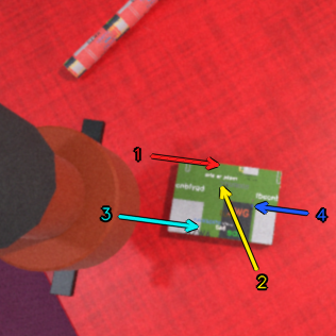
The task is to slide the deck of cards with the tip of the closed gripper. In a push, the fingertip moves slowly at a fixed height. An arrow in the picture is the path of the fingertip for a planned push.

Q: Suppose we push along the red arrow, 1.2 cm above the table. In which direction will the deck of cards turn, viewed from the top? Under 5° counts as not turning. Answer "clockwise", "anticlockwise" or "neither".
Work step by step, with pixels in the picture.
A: The push goes from (152, 156) to (216, 164).
In the picture, it goes mostly right.
The center of mass is at (226, 202).
The push's line passes above the center of mass.
Pushing right, above the center of mass, turns it clockwise.
Answer: clockwise
